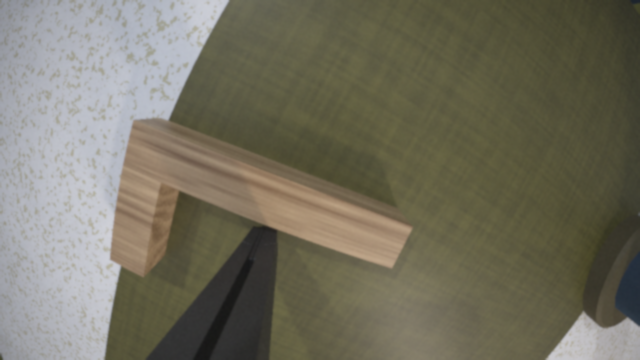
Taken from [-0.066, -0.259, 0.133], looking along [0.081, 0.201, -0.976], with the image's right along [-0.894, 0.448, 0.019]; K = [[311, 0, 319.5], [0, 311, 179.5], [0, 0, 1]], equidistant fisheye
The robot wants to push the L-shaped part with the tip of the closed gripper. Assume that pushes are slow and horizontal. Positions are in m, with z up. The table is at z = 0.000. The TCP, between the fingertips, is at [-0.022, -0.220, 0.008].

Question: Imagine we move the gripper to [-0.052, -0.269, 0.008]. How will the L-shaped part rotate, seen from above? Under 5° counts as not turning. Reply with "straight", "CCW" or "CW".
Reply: CCW

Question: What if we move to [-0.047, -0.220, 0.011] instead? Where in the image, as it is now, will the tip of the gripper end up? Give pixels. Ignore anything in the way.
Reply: [315, 218]
